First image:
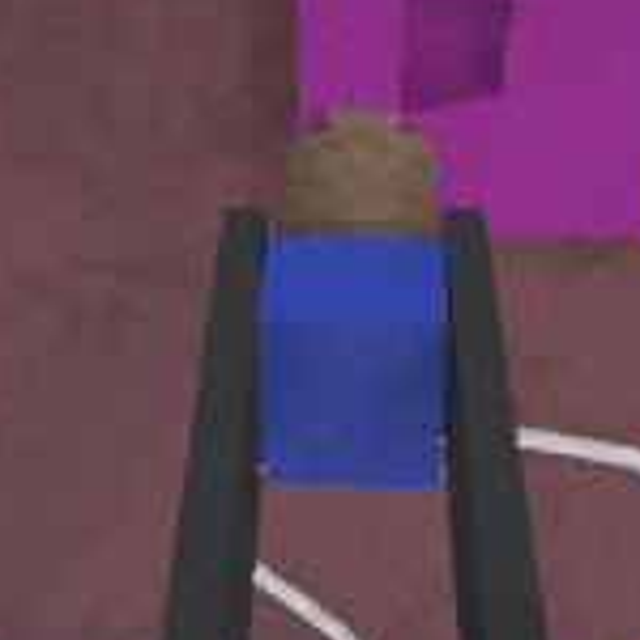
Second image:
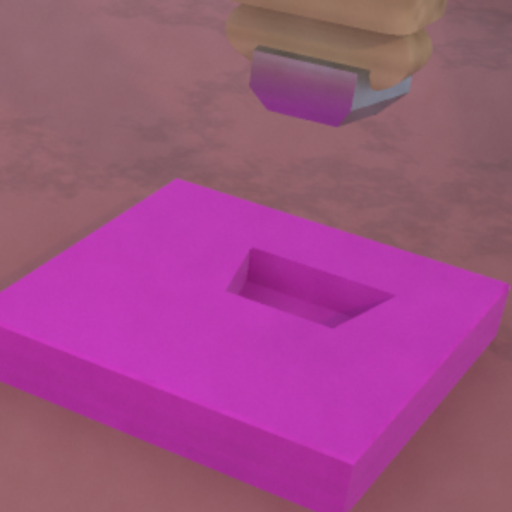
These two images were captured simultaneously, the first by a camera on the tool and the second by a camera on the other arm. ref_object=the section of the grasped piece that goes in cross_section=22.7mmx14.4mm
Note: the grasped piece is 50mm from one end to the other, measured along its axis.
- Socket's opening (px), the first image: [456, 42]
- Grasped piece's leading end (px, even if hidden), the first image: [366, 163]
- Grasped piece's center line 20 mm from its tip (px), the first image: [361, 247]
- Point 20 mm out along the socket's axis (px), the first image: [465, 105]
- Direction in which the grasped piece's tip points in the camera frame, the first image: [0.04, -0.61, 0.79]
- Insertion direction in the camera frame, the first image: [0.00, -0.58, 0.81]
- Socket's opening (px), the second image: [300, 289]
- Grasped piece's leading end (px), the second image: [315, 110]
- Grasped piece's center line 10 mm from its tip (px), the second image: [326, 44]
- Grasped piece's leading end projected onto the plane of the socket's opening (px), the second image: [291, 243]
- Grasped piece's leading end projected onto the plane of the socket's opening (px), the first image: [365, 90]
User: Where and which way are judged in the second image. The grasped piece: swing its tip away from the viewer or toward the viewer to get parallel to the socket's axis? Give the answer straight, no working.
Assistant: Away
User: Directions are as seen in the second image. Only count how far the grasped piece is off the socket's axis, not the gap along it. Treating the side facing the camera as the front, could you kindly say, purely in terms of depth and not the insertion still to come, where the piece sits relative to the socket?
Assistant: Behind it
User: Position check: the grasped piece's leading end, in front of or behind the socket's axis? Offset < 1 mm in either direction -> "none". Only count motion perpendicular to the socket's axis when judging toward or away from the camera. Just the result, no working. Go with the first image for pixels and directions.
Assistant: Behind
